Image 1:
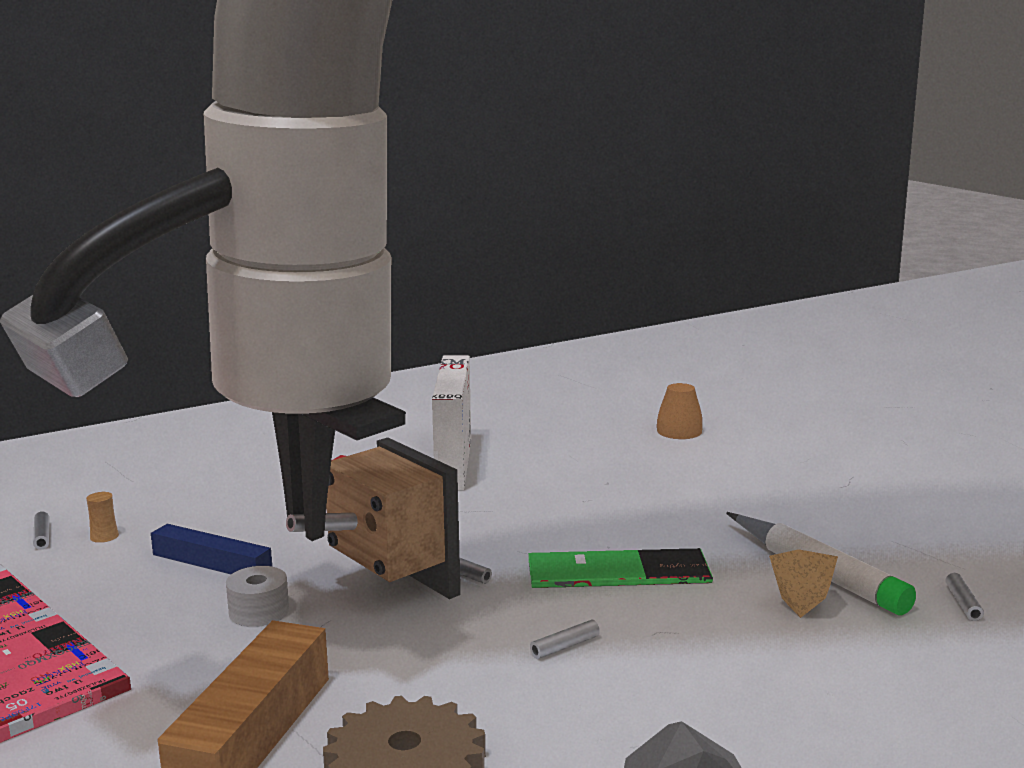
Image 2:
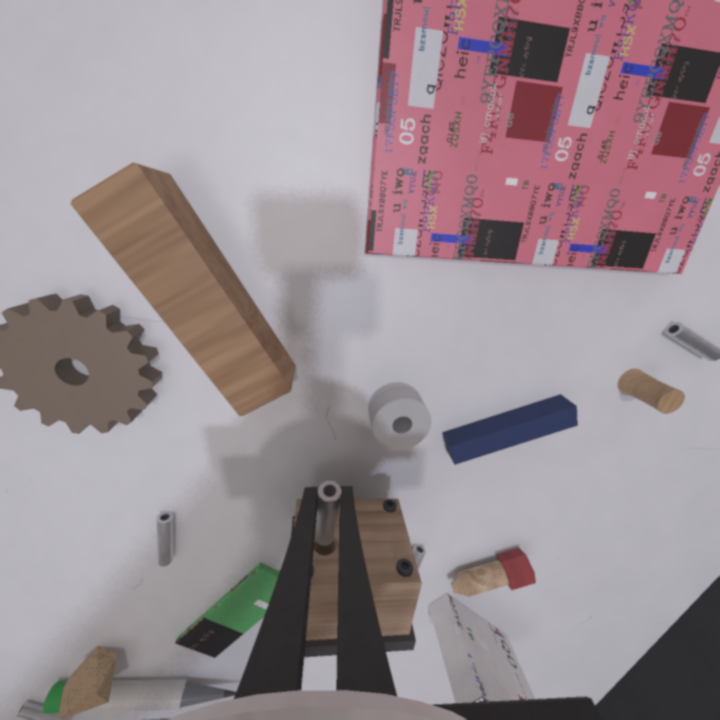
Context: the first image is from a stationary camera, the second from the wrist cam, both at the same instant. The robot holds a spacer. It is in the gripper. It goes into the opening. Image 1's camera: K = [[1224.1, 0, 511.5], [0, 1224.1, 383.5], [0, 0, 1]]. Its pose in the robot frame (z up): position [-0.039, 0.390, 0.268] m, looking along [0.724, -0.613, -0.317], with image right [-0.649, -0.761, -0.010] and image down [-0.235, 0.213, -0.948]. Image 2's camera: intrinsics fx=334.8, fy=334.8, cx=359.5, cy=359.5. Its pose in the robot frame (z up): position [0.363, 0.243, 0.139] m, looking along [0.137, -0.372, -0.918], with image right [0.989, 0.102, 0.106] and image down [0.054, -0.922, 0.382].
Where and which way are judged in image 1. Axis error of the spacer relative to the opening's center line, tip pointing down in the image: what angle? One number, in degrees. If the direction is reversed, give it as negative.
13
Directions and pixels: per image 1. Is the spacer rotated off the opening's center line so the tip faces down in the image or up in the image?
down
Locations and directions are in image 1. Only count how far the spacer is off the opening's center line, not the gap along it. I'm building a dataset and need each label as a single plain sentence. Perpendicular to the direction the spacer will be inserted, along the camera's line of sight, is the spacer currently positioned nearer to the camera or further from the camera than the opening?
It is positioned nearer to the camera.
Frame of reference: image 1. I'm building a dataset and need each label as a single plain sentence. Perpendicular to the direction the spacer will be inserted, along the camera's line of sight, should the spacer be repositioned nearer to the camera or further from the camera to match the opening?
It should be repositioned further from the camera.
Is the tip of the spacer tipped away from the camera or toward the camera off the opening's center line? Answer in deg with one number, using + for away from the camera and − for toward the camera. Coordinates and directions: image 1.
8
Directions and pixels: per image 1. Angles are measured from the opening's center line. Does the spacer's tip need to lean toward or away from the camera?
It needs to lean toward the camera.
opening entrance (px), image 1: (369, 522)
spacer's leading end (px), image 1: (352, 521)
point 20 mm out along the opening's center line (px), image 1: (330, 535)
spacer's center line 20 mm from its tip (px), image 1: (313, 522)
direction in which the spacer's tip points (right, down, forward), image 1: [0.73, 0.05, 0.69]
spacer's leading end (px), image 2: (324, 535)
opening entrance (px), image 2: (324, 544)
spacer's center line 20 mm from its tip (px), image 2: (327, 508)
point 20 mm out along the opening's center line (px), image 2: (328, 506)
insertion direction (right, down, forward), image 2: [-0.10, 0.92, 0.37]
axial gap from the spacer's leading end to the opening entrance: 9.1 mm
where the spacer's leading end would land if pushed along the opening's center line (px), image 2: (323, 552)
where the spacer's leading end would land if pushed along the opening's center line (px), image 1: (369, 515)
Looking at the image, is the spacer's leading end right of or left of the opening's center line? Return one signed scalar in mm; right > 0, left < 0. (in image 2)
-0.3
